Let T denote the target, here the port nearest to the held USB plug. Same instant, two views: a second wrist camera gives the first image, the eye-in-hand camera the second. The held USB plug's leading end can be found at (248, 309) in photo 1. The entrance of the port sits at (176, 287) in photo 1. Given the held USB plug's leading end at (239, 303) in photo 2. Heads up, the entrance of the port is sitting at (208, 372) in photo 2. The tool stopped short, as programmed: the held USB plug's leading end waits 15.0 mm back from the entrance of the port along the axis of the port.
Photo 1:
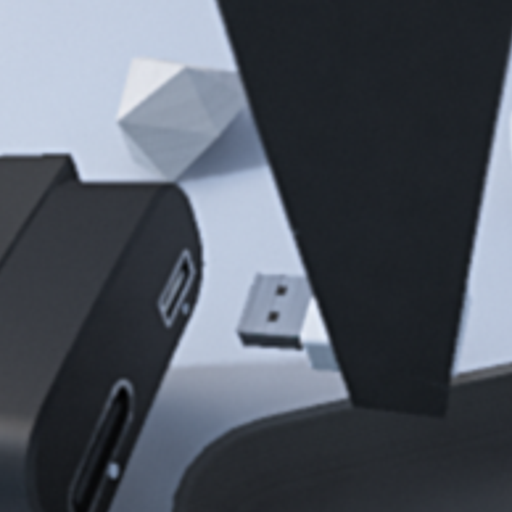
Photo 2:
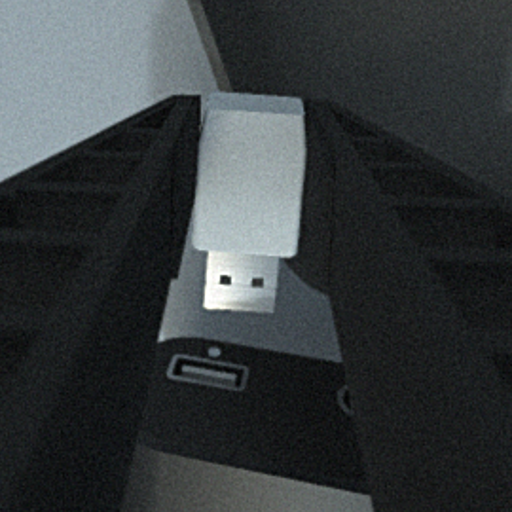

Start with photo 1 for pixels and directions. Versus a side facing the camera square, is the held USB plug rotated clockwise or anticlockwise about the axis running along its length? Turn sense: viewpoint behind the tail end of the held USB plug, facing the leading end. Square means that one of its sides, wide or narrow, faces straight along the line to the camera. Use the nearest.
clockwise
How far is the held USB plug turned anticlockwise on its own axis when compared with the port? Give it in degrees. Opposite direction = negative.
+9
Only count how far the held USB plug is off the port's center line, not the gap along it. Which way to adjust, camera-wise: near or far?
Far.
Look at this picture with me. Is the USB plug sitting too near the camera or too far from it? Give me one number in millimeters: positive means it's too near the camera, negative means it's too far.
+3.6 mm
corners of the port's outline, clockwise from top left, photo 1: (185, 253), (191, 273), (168, 322), (161, 302)
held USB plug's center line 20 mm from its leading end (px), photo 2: (247, 195)
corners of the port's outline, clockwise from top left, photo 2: (177, 357), (244, 369), (240, 388), (170, 375)
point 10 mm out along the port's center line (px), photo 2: (210, 322)
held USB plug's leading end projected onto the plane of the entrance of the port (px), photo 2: (233, 378)
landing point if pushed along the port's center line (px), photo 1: (167, 304)
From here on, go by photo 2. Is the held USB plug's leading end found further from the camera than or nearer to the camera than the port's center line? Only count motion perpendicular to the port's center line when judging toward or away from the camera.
nearer
